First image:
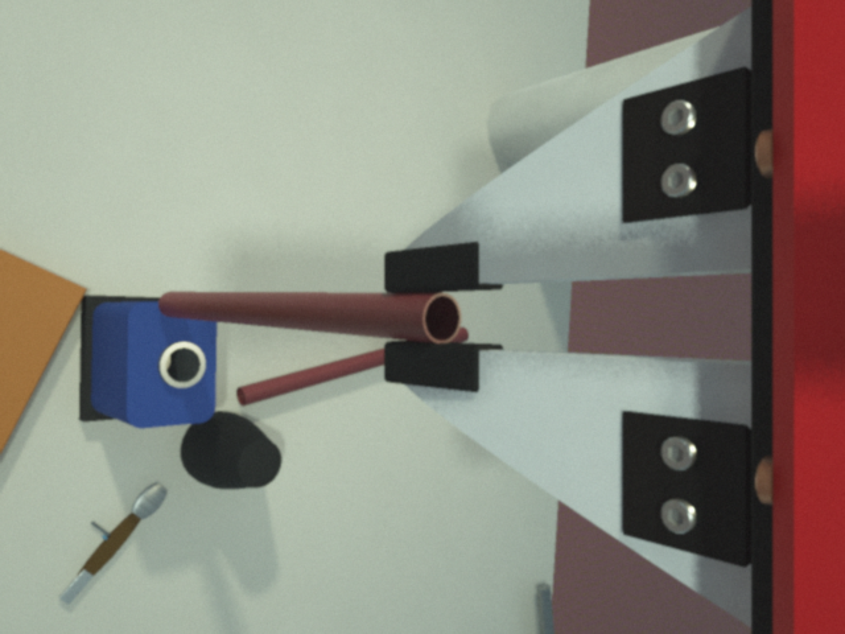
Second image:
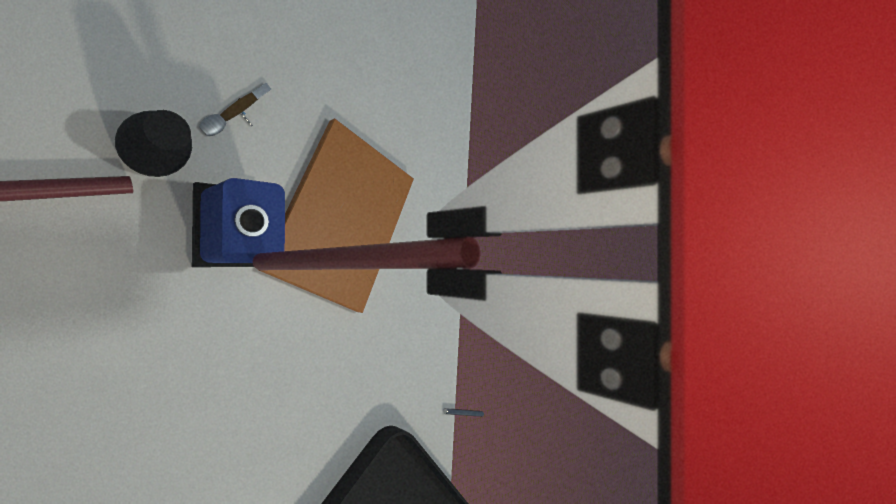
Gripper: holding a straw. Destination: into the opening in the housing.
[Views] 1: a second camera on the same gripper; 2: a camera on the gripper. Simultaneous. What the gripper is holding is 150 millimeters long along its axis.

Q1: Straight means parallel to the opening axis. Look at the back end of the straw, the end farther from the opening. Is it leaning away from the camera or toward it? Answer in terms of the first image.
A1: Toward it

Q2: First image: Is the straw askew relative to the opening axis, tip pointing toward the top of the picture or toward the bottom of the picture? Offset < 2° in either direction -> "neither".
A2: neither

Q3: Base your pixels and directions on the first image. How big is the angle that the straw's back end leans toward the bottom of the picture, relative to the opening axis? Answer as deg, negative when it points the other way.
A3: 1

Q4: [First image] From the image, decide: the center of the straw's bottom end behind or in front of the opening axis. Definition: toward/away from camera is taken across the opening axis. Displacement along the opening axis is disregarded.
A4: in front

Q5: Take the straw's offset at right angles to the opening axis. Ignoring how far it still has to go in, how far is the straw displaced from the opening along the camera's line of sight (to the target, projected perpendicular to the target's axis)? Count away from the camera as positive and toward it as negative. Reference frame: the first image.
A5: -7 mm

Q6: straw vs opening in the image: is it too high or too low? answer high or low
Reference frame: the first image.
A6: high

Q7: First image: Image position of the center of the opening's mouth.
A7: (183, 365)

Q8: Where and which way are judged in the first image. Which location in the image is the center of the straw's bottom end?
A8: (171, 304)

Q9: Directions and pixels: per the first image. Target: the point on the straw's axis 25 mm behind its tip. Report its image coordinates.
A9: (196, 305)

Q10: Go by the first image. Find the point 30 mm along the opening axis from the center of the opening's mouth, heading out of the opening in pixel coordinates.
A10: (218, 371)

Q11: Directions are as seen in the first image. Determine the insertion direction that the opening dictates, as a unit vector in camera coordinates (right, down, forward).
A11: [-0.66, -0.01, 0.75]

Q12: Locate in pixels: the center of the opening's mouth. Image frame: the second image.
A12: (252, 220)

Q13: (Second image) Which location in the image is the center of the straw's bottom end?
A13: (261, 261)

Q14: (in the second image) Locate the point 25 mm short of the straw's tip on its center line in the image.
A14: (282, 260)

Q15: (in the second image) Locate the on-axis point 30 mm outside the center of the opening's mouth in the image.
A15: (274, 216)

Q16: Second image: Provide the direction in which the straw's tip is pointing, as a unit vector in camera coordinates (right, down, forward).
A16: [-0.73, 0.03, 0.69]

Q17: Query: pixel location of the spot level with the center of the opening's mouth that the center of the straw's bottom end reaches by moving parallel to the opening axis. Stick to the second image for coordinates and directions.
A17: (261, 261)

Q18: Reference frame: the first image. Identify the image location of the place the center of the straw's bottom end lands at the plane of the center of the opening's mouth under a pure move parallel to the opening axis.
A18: (171, 304)
